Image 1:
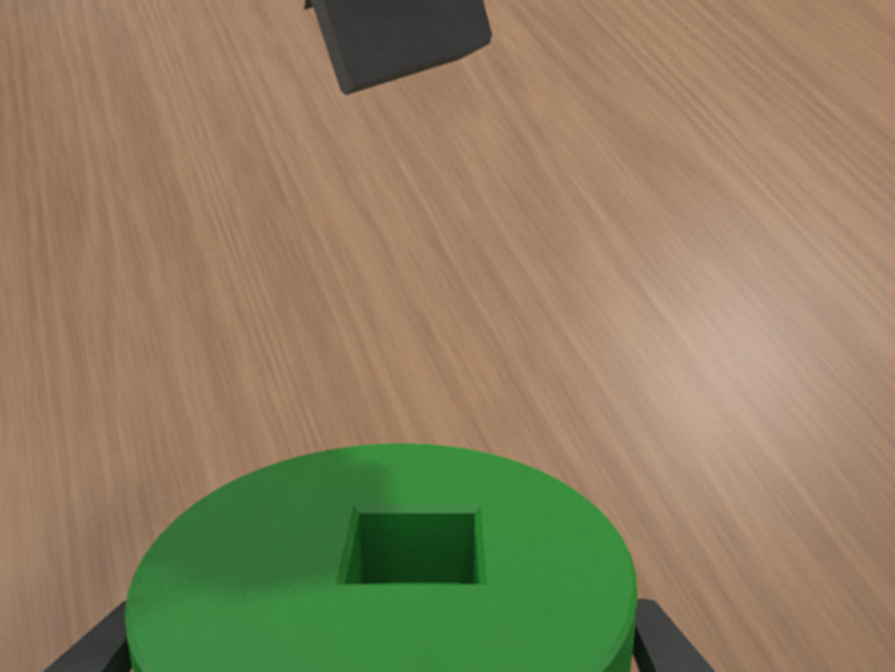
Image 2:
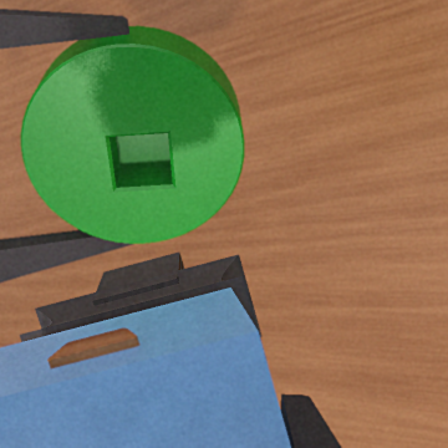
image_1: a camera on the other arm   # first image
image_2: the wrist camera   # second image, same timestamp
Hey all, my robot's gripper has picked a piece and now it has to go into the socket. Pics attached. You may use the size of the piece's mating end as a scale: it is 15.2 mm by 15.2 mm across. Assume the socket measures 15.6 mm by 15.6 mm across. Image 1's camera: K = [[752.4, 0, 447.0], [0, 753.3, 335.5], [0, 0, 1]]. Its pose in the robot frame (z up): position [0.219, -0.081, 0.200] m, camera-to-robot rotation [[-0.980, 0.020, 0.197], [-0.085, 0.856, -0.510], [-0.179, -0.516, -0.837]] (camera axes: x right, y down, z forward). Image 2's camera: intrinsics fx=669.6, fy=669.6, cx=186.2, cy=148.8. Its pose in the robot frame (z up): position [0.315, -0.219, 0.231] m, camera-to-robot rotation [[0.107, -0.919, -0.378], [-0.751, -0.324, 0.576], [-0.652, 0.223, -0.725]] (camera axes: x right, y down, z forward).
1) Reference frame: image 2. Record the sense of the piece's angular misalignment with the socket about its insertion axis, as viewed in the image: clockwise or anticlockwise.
anticlockwise
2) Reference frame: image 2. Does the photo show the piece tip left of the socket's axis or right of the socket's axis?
right
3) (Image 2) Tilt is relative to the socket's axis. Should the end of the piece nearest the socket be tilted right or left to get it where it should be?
left
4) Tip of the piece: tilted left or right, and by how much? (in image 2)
Right by 3°
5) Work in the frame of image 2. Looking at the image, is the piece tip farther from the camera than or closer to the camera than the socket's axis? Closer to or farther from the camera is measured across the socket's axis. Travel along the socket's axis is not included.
closer
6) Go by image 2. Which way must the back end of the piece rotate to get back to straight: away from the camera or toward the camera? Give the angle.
Away from the camera, 17°
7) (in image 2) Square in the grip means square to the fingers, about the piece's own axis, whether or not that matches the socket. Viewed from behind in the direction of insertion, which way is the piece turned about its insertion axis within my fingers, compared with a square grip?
Anticlockwise
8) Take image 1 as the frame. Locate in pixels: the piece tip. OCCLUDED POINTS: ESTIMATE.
(412, 71)
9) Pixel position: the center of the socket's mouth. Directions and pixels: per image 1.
(414, 540)
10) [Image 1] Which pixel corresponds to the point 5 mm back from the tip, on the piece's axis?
(398, 24)
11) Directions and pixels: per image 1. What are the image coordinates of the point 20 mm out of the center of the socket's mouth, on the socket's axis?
(412, 392)
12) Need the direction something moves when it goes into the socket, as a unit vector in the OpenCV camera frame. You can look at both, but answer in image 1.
[0.00, 0.95, 0.31]
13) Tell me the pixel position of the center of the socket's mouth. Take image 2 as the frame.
(141, 162)
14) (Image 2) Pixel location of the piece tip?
(152, 296)
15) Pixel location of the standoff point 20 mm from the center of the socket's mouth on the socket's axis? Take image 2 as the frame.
(135, 201)
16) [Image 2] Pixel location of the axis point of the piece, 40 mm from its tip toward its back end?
(133, 411)
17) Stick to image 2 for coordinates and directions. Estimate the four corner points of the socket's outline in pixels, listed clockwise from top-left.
(108, 138), (167, 134), (172, 185), (116, 189)
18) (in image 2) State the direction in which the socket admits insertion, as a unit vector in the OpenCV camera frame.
[0.01, -0.45, 0.89]
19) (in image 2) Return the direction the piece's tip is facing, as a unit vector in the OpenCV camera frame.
[0.02, -0.18, 0.98]
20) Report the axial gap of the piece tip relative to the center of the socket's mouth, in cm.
5.55 cm
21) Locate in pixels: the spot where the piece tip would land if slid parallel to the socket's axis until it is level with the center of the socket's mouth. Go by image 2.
(164, 162)
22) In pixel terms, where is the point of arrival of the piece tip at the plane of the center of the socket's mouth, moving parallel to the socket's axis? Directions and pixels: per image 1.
(418, 514)
